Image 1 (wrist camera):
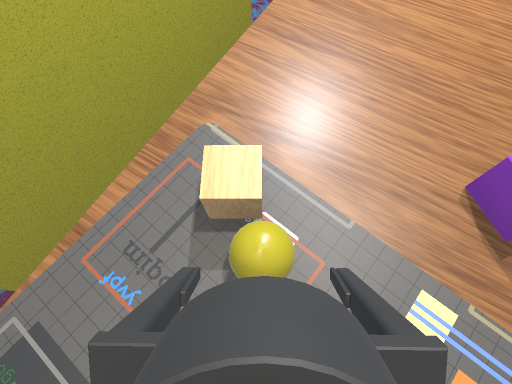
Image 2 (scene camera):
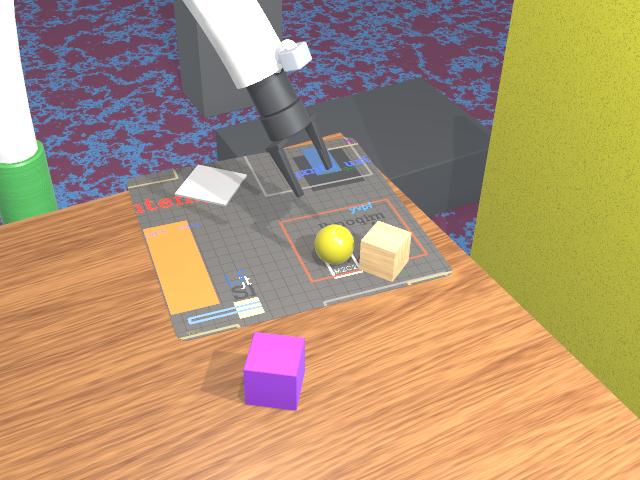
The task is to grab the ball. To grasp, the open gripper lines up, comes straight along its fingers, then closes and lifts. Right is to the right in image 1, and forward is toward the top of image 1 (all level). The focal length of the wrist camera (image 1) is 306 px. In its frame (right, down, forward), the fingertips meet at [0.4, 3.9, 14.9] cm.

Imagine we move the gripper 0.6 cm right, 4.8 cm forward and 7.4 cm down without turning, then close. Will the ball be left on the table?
Yes

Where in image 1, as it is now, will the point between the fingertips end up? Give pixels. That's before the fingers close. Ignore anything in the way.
[271, 224]

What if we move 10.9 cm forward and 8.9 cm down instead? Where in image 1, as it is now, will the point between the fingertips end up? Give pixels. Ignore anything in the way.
[263, 164]

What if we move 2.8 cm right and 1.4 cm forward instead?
[320, 244]

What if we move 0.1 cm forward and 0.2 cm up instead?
[264, 269]

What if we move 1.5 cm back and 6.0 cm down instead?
[265, 310]

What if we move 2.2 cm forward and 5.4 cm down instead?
[264, 251]

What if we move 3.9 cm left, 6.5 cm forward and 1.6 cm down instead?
[201, 170]

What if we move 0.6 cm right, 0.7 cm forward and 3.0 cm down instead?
[275, 269]

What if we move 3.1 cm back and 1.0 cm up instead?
[265, 346]
